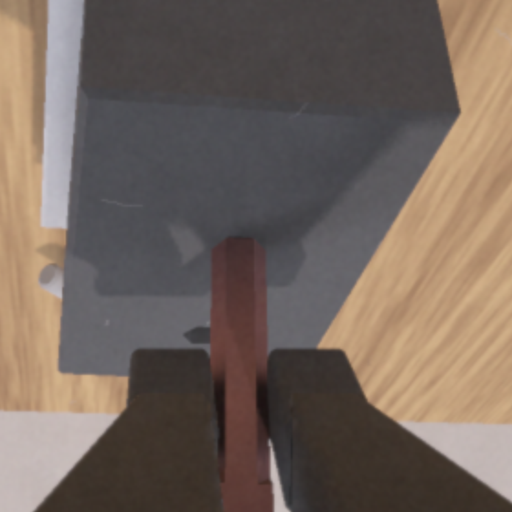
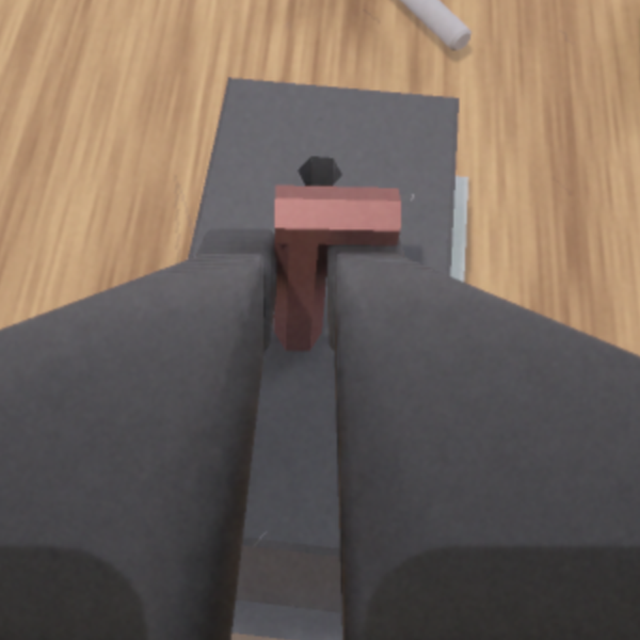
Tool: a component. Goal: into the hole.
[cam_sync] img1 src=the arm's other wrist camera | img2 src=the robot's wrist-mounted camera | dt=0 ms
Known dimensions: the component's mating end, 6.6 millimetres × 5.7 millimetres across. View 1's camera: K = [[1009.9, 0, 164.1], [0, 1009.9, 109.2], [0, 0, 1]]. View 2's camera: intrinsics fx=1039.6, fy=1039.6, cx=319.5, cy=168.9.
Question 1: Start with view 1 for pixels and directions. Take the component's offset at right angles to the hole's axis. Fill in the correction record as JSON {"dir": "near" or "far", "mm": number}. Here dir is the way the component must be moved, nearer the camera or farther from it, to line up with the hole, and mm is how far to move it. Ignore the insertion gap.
{"dir": "far", "mm": 27.6}
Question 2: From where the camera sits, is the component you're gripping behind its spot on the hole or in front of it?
In front
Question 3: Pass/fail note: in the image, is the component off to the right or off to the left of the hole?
Off to the right
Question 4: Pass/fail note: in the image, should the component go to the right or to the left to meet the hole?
To the left
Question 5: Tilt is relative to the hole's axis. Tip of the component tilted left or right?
Right
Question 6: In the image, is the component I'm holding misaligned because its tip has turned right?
Yes
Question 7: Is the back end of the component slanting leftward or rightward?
It slants leftward.
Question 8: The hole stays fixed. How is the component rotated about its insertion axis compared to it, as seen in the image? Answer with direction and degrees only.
counterclockwise 7 degrees
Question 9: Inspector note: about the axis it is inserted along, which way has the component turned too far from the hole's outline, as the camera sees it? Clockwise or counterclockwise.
counterclockwise
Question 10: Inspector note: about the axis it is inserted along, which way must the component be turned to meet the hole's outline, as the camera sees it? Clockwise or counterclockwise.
clockwise
